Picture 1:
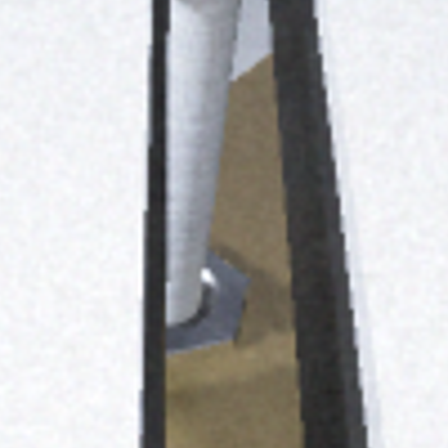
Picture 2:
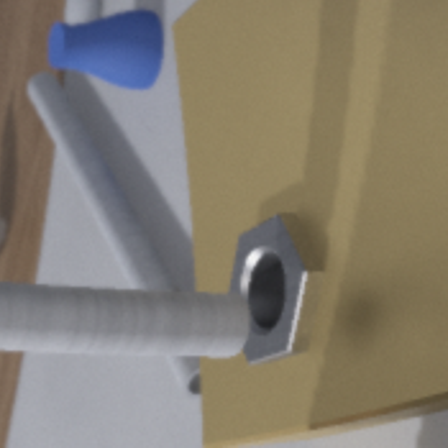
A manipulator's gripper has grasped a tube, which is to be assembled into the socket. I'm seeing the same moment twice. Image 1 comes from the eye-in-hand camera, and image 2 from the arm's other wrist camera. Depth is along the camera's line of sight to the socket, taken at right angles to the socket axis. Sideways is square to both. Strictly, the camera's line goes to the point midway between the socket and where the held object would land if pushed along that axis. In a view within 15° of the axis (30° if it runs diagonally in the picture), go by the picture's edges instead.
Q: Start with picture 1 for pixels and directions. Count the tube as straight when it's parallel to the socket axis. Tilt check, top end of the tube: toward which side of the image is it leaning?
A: Right
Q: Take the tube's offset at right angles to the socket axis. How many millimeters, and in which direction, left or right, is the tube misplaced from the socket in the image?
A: 1.0 mm, left
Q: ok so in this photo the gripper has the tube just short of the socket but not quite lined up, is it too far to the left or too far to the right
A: too far to the left
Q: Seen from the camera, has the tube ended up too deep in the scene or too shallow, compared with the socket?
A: Too shallow
